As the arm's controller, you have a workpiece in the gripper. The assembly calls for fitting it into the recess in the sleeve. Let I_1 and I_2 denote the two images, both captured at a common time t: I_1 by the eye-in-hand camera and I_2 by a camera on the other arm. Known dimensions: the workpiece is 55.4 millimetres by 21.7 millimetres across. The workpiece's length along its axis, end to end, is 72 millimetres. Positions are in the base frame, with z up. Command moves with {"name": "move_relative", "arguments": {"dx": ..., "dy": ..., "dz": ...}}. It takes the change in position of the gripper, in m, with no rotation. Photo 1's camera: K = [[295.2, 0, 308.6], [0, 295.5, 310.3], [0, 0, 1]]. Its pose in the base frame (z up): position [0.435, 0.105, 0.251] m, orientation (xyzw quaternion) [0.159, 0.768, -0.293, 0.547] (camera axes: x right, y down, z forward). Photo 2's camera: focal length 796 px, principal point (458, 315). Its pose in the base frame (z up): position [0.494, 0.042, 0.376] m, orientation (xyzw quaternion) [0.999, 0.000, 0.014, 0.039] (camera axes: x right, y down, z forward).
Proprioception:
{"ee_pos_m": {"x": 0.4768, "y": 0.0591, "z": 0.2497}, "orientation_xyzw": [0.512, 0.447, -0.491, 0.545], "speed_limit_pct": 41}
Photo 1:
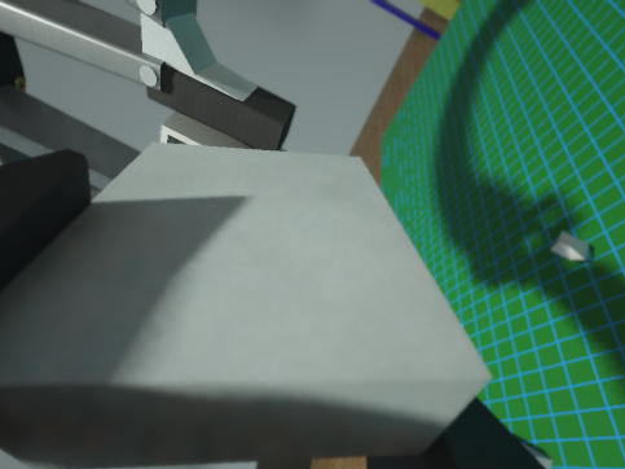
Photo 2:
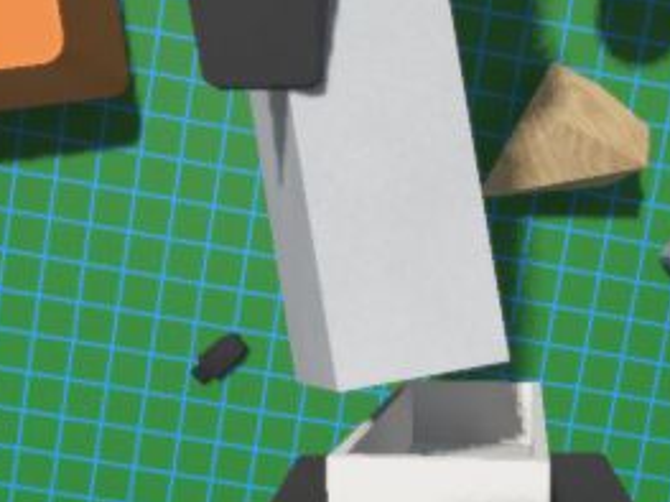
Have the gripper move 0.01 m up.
{"name": "move_relative", "arguments": {"dx": 0.0000, "dy": 0.0000, "dz": 0.0100}}
